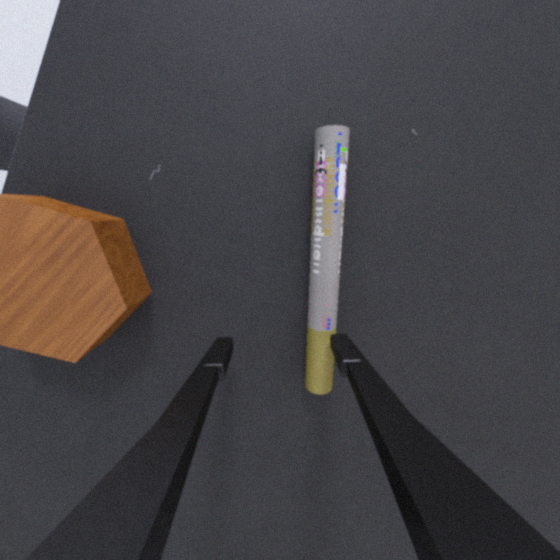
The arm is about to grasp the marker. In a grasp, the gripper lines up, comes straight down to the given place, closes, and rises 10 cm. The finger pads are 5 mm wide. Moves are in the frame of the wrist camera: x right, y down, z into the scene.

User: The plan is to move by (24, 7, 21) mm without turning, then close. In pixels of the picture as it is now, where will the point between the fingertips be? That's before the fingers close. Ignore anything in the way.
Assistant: (320, 345)

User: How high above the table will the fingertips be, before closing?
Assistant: 3 mm

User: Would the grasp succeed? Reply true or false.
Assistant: true

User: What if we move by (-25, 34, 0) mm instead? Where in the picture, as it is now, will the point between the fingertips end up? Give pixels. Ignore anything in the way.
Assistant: (233, 406)
